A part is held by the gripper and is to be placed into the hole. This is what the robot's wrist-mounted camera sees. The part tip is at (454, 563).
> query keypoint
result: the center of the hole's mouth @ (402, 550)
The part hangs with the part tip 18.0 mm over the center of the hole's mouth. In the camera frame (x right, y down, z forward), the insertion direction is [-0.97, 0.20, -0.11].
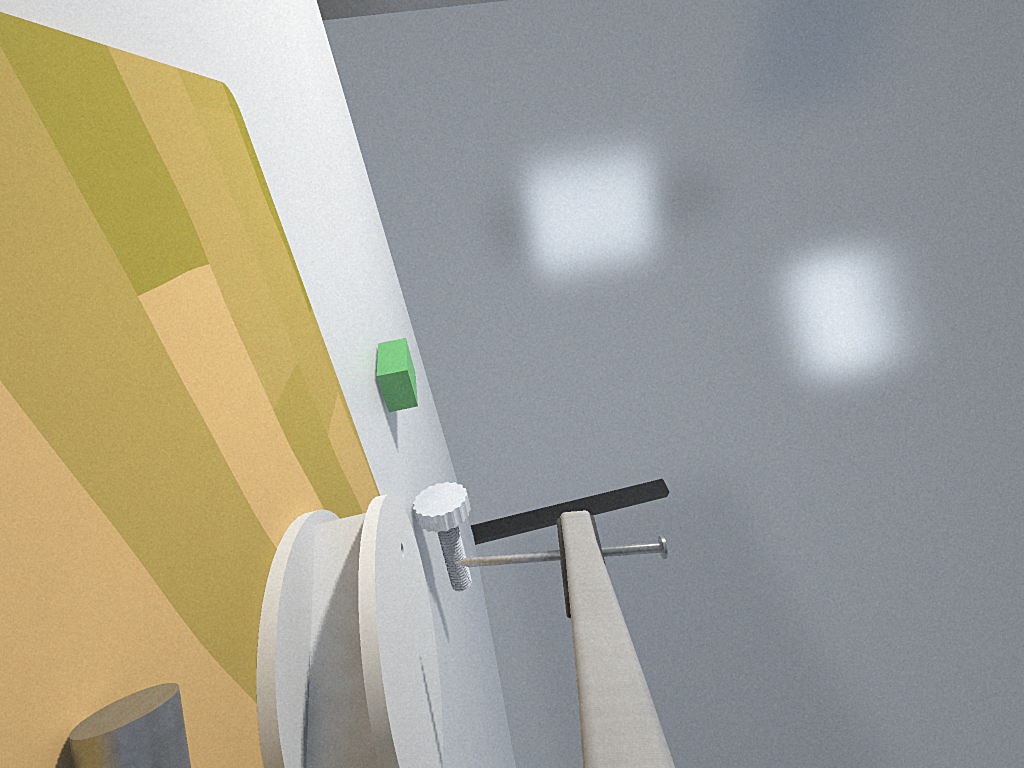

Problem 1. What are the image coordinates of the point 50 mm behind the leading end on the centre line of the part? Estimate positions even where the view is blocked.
(602, 551)

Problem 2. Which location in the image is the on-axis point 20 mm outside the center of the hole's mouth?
(457, 536)

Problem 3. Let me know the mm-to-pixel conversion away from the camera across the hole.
0.5

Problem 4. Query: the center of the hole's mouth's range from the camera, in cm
17.6 cm

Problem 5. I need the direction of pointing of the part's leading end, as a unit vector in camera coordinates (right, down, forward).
[-0.99, 0.10, 0.06]

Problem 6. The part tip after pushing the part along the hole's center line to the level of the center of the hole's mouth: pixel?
(401, 576)

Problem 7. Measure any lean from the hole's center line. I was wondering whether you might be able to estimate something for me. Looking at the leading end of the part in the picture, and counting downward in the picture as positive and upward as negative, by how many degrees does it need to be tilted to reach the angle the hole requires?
+9°

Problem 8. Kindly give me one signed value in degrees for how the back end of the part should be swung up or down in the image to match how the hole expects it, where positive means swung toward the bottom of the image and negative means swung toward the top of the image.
-9°

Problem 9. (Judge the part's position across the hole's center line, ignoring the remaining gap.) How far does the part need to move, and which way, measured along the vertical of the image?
8 mm toward the top

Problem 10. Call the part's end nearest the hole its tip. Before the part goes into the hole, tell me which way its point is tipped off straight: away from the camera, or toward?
Away

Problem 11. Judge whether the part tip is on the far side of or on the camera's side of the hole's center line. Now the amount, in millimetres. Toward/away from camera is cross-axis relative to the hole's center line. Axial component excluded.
Camera's side, 8 mm

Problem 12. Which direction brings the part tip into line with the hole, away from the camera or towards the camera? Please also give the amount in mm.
Away, 8 mm

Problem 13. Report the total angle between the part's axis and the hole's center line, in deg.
12°
